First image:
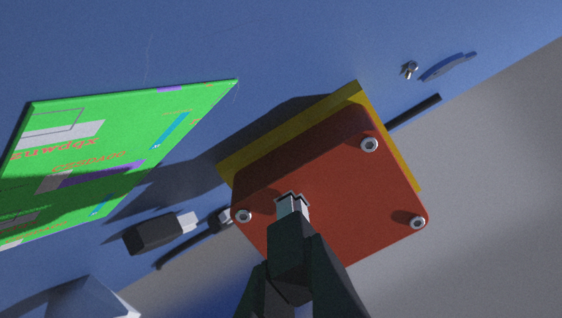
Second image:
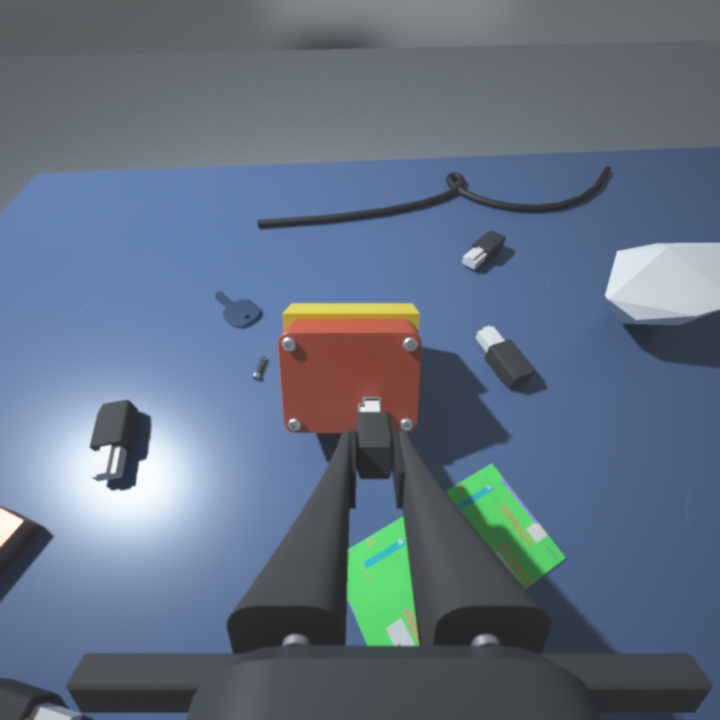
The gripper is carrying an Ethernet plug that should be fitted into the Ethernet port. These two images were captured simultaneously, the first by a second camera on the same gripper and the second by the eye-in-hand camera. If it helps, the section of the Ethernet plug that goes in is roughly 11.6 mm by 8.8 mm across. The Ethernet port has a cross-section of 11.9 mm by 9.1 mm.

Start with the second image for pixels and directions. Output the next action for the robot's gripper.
It's lined up and straight, so guide it straight in.
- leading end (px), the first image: [291, 209]
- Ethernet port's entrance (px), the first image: [291, 206]
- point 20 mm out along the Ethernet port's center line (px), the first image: [294, 238]
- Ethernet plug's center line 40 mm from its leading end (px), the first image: [299, 283]
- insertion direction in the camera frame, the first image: [-0.04, -0.46, 0.89]
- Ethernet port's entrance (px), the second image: [371, 409]
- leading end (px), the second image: [371, 411]
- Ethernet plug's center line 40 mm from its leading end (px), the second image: [374, 461]
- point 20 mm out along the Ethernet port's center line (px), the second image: [372, 431]
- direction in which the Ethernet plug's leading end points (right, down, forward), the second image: [0.00, -0.34, 0.94]
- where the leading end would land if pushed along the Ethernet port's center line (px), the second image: [371, 409]
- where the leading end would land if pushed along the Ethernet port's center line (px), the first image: [291, 206]
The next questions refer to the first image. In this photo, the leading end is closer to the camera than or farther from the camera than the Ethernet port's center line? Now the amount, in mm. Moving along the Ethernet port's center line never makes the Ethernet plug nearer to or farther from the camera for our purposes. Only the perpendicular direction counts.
closer, 0.1 mm
